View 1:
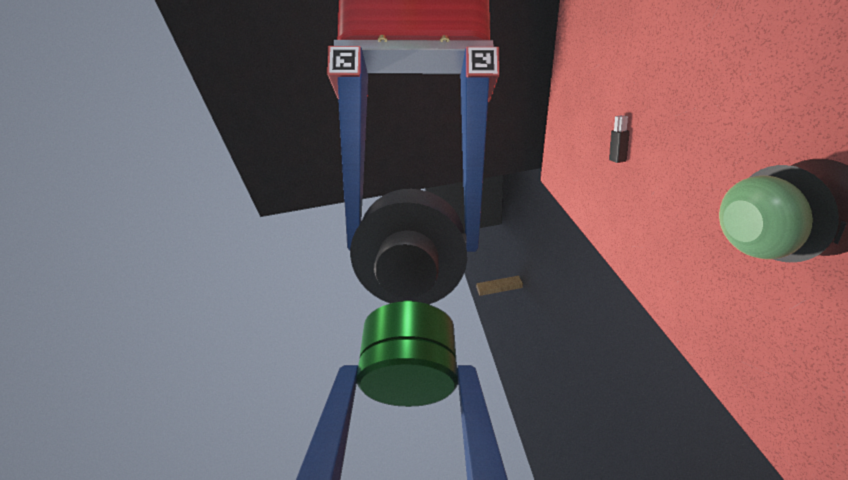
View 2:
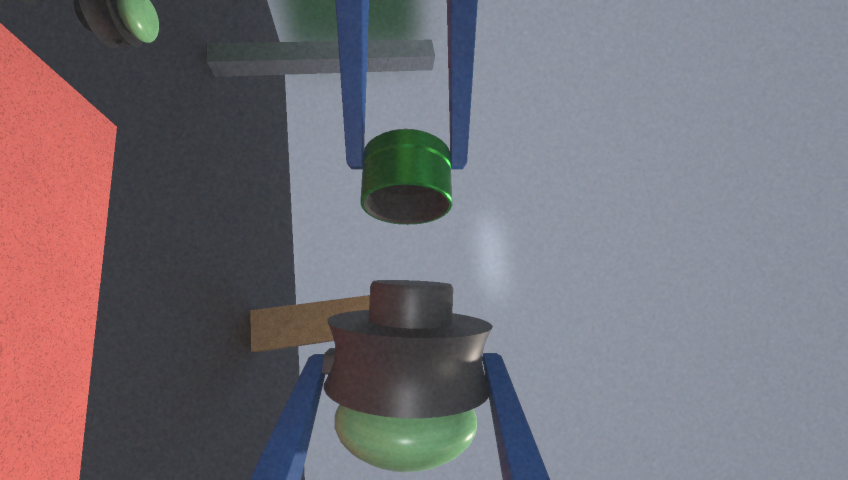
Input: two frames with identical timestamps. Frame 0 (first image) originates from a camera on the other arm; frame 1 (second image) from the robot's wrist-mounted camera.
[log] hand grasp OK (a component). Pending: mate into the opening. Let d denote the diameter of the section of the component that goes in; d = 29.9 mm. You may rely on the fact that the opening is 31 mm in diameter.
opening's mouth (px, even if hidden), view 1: [409, 328]
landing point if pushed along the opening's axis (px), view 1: [403, 329]
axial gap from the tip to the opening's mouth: 30.4 mm
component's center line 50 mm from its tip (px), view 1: [413, 229]
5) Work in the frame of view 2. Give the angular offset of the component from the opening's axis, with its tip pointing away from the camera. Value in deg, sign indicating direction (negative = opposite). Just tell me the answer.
-19
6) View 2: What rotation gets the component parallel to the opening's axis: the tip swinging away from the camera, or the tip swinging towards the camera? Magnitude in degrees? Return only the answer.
away, 19°
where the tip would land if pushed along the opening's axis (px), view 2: [412, 207]
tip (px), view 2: [412, 282]
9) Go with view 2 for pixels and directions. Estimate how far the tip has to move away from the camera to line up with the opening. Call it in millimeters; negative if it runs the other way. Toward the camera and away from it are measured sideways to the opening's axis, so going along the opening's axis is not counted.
-0.7
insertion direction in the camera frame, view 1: [0.00, 0.69, -0.73]
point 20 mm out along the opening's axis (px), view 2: [406, 254]
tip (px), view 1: [405, 272]
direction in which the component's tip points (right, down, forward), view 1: [-0.05, 0.42, -0.91]
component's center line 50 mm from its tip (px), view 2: [405, 424]
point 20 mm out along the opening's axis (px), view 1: [410, 288]
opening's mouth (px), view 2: [406, 206]
